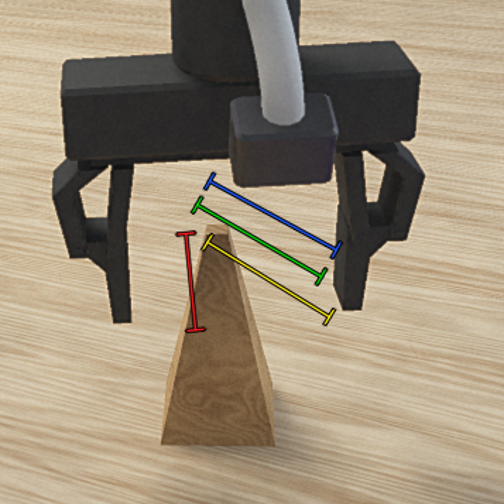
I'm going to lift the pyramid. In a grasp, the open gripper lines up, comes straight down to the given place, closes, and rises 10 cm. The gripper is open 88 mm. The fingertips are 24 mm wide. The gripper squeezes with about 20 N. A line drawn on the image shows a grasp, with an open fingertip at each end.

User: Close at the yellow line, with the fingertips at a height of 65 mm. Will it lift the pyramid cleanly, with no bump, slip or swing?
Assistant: No.
